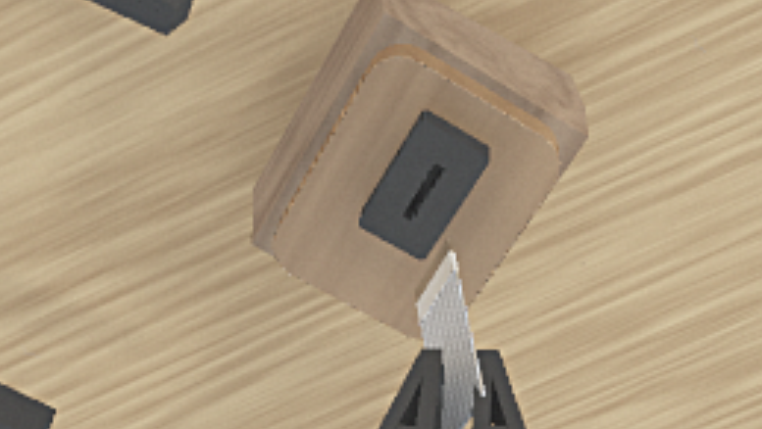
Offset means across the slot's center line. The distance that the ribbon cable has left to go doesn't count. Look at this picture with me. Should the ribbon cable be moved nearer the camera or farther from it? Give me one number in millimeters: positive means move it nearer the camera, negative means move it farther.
+1.3 mm
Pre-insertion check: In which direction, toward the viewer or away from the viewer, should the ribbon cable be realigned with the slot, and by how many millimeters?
Toward the viewer, 1.3 mm
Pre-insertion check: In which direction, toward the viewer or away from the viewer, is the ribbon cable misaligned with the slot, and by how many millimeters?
Away from the viewer, 1.3 mm
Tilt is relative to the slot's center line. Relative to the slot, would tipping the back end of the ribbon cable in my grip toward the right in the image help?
No
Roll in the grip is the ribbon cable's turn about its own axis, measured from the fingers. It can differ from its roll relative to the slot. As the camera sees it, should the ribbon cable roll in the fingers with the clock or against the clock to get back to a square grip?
against the clock
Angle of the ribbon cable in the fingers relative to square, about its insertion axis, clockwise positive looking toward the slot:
+31°
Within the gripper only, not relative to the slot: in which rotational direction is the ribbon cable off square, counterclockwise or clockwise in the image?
Clockwise
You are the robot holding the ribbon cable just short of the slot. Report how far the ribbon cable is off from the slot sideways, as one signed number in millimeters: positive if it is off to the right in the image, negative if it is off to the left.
+3.4 mm
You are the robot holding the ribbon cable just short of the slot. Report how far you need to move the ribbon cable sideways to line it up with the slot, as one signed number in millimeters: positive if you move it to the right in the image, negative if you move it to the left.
-3.4 mm
